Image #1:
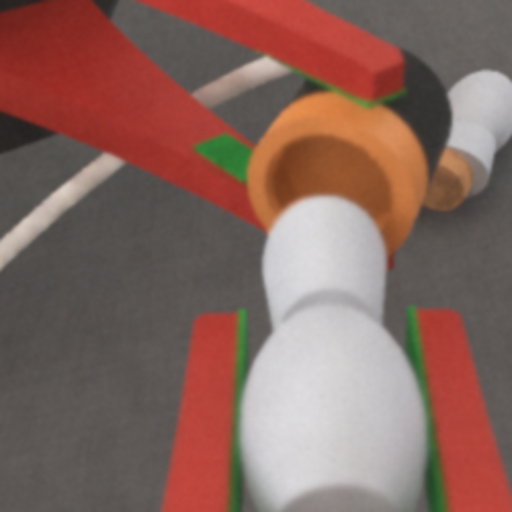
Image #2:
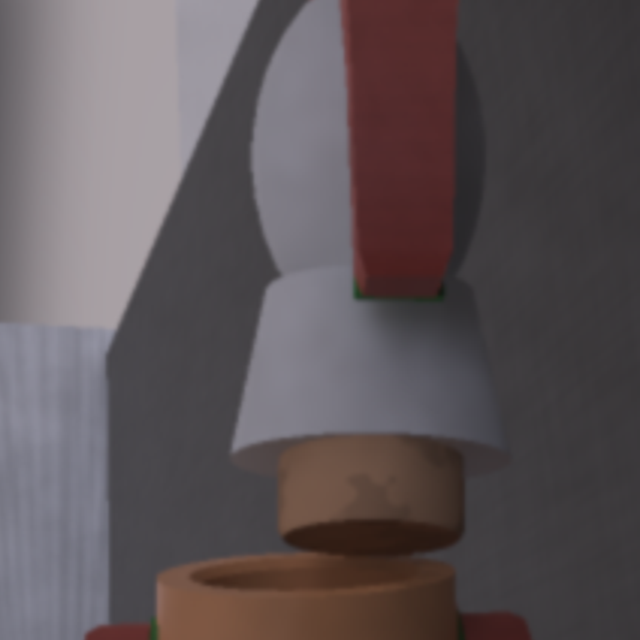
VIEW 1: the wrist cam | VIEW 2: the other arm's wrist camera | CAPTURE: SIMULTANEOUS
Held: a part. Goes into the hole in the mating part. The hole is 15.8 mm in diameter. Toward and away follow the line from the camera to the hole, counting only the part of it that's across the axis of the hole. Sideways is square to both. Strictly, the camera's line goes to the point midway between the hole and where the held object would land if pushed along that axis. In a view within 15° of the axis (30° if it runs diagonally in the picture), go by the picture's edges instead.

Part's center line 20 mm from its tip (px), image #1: x=328, y=347
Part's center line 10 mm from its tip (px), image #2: x=370, y=409
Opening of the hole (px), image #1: x=329, y=195

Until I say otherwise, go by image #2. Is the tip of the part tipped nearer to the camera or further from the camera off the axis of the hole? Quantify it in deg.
Nearer, 19°

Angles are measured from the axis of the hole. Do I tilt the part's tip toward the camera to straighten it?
No.
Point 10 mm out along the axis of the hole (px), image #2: x=302, y=437

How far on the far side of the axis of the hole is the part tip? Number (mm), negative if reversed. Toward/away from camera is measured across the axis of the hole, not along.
+0.1
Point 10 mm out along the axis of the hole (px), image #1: x=304, y=238
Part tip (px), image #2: x=371, y=539
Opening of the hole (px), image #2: x=305, y=572

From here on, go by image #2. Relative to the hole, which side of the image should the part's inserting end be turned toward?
Right
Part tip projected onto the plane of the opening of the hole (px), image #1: x=328, y=227
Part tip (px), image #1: x=322, y=237

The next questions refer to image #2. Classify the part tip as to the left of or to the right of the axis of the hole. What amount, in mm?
Right, 4.9 mm
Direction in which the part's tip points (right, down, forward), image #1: [-0.03, -0.55, 0.84]
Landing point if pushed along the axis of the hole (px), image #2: x=372, y=570

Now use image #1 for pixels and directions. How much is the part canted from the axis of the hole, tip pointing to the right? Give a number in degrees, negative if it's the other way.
-19
